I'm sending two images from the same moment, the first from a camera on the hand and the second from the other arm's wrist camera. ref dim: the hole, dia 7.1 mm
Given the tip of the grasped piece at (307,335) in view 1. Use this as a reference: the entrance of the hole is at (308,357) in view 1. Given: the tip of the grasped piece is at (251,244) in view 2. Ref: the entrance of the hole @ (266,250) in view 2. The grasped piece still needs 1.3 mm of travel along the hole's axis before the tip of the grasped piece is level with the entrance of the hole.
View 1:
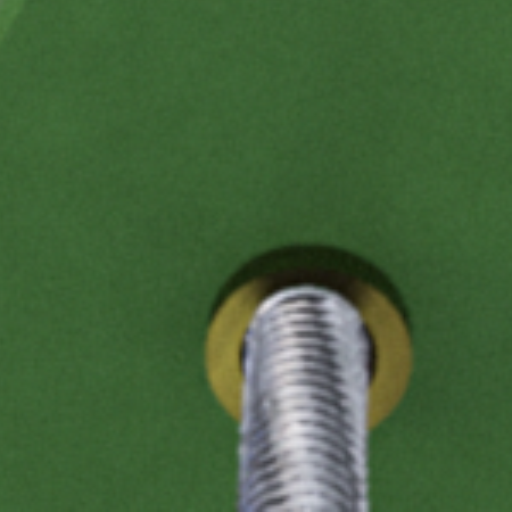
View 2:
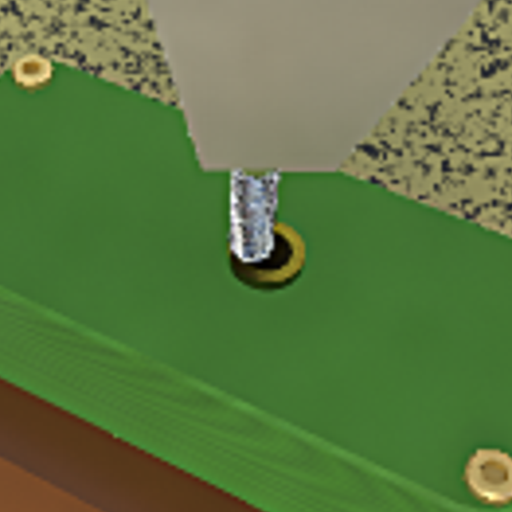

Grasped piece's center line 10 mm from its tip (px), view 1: (303,467)
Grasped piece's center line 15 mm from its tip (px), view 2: (255,174)
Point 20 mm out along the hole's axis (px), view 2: (275,154)
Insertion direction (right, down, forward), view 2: [0.04, 0.67, 0.74]
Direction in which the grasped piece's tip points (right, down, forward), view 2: [0.04, 0.67, 0.74]
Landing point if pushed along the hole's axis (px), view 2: (250,250)
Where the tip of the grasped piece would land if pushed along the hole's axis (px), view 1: (307,319)
